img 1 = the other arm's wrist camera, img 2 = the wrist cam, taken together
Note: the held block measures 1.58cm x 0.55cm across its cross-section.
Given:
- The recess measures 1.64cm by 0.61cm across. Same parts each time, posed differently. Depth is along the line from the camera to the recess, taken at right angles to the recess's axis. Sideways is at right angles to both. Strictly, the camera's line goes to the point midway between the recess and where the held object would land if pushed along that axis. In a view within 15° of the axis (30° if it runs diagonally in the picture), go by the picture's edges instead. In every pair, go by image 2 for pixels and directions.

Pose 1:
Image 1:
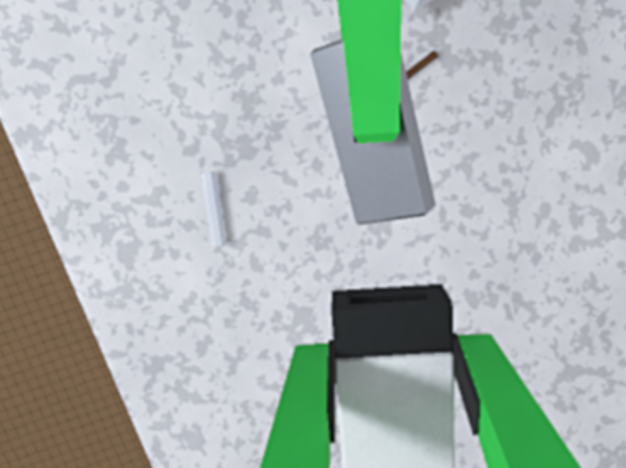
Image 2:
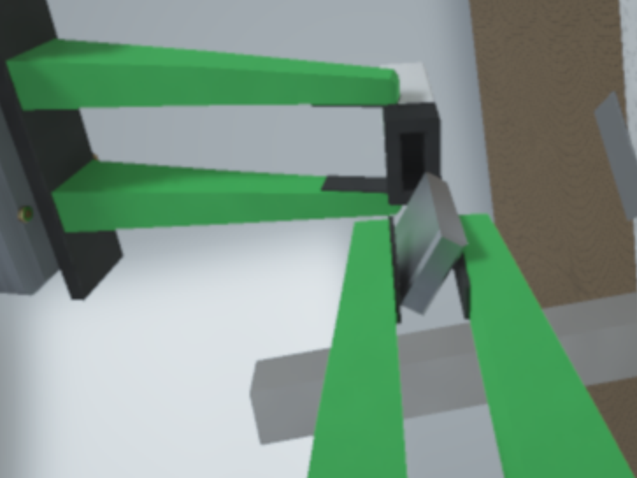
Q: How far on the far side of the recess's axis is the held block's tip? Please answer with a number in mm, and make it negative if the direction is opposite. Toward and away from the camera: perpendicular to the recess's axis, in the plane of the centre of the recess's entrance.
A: 2
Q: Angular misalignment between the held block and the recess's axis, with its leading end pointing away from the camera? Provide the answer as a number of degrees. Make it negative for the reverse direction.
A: 12
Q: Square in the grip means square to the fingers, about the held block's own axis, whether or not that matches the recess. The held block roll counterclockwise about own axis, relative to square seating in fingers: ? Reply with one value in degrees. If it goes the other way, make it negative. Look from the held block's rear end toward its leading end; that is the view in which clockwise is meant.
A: -31
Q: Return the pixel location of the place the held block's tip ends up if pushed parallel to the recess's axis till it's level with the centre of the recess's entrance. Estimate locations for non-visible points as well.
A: [414, 170]

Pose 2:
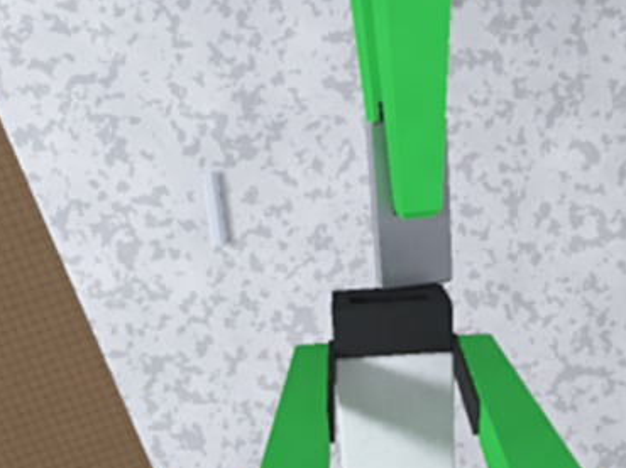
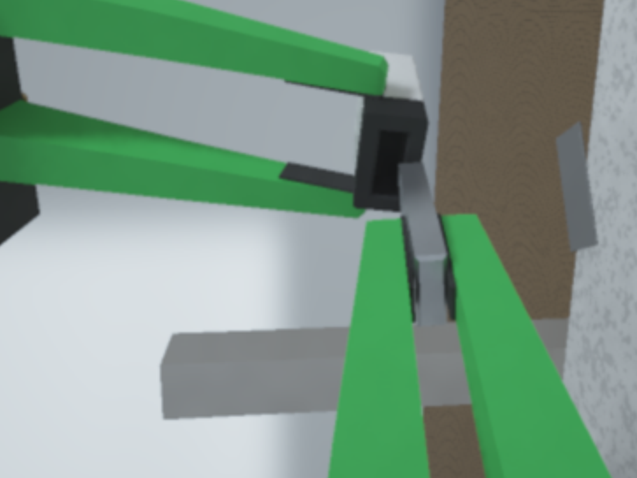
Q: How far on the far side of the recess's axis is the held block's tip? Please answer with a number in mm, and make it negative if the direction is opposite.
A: 7
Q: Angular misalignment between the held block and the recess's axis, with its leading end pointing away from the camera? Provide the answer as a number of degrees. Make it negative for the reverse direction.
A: 1
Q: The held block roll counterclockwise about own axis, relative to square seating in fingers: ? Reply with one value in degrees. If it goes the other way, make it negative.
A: 0
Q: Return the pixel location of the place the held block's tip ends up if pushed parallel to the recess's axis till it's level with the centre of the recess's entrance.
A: [411, 190]

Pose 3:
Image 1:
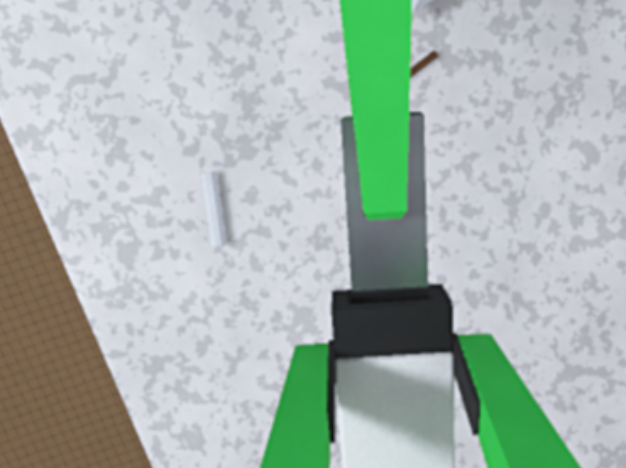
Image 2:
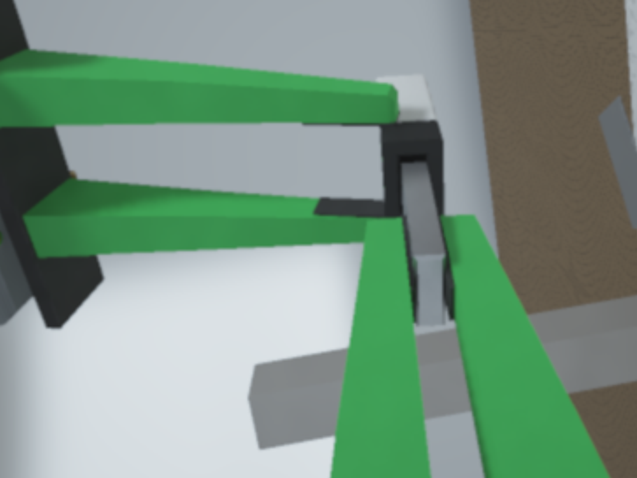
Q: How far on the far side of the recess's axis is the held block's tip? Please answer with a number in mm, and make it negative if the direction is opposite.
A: 0
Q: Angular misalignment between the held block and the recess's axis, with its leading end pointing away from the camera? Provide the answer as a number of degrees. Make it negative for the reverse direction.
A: 0
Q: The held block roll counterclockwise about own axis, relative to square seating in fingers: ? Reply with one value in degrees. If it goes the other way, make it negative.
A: 0
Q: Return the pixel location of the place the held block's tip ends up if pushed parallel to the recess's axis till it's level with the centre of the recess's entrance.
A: [413, 187]

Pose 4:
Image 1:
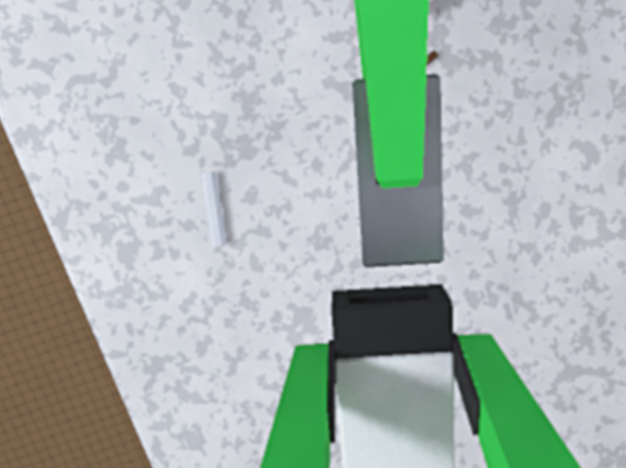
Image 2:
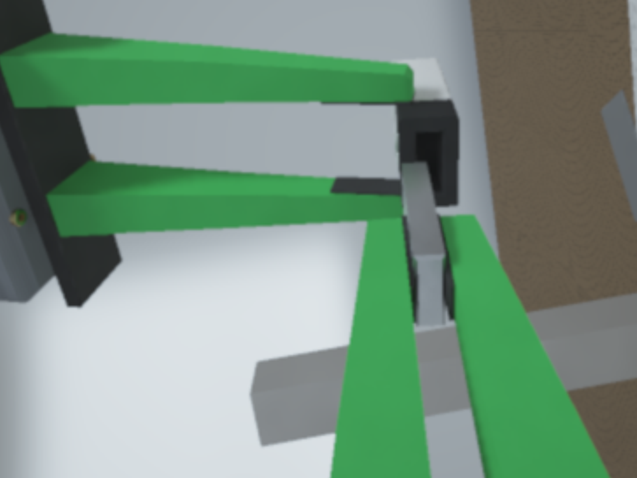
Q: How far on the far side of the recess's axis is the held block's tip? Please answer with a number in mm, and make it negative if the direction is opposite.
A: 2
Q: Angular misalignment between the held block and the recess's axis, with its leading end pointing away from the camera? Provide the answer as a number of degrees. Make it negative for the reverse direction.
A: 0
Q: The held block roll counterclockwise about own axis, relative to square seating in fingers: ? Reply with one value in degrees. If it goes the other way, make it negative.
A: 0
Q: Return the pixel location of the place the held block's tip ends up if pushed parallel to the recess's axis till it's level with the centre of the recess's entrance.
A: [411, 174]

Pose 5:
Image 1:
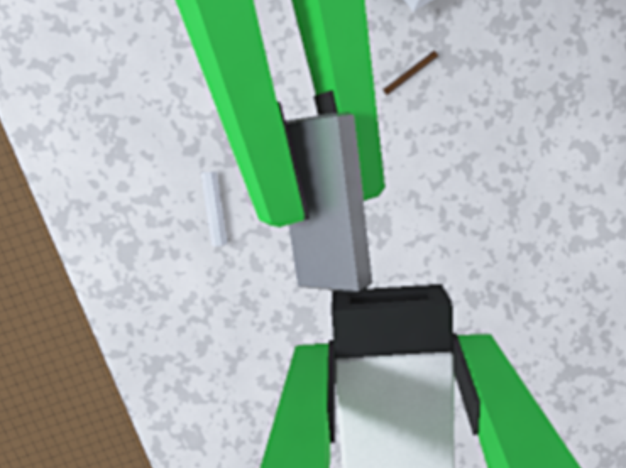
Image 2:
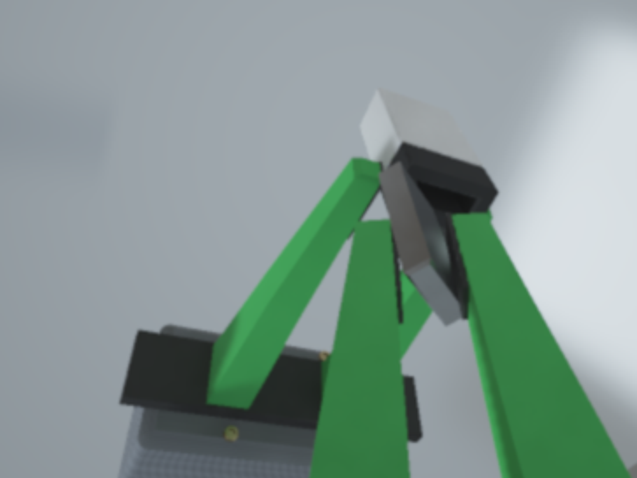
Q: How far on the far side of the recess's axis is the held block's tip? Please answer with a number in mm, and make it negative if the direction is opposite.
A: -9
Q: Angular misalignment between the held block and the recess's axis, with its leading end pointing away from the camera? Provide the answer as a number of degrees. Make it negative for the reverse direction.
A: 3
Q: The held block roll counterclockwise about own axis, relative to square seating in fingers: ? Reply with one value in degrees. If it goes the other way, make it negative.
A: 28
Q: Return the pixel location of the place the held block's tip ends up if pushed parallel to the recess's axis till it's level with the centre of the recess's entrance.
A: [403, 185]
